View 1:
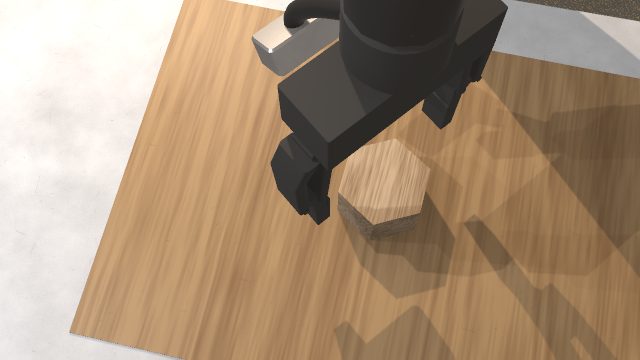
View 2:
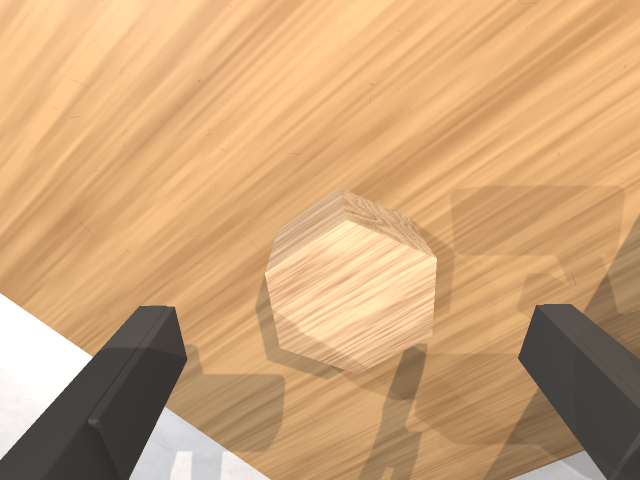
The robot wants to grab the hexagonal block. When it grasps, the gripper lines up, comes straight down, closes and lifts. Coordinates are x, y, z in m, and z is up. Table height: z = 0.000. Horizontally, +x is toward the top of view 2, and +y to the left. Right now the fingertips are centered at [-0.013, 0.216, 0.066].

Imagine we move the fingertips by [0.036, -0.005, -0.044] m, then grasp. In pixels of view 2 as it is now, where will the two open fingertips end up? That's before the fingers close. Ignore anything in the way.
[221, 182] and [498, 181]

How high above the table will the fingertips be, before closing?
0.022 m

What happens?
A finger catches its edge, and pushes it aside.

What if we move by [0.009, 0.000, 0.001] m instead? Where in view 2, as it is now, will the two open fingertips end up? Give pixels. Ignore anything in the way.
[174, 311] and [536, 310]

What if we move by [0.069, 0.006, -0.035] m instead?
[165, 89] and [501, 87]

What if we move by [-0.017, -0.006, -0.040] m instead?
[238, 300] and [477, 299]

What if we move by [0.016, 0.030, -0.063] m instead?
[165, 214] and [393, 212]

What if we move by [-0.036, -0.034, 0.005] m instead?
[292, 425] and [604, 424]

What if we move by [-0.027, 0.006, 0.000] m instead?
[180, 393] and [488, 392]

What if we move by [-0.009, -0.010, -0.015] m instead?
[231, 324] and [523, 323]
